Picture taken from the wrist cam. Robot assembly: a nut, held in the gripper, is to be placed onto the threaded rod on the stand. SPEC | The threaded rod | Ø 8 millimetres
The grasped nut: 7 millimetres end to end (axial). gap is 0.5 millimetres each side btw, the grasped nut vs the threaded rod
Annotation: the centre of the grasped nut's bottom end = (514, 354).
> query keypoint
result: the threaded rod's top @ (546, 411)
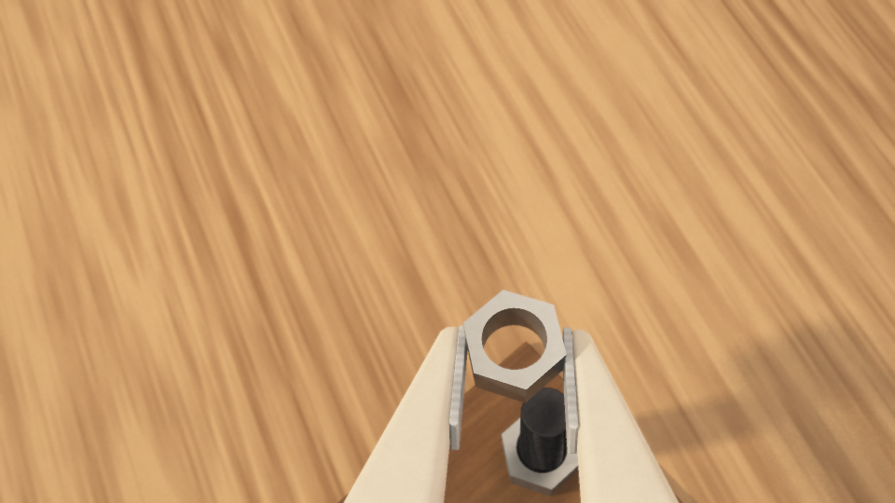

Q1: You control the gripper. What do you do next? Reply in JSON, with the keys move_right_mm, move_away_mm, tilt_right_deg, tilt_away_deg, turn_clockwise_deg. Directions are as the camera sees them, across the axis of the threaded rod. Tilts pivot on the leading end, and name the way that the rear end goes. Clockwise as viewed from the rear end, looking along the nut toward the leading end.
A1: {"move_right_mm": 5.4, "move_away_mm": -4.8, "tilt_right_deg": 0, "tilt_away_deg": 0, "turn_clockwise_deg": 0}
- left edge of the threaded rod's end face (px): (521, 409)
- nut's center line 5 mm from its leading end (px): (514, 342)
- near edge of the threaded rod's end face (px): (545, 436)
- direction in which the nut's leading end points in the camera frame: [0.06, 0.42, 0.90]
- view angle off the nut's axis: 18.8°
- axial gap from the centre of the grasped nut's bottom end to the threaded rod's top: 11.2 mm
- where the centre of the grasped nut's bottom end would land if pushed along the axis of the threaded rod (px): (513, 378)
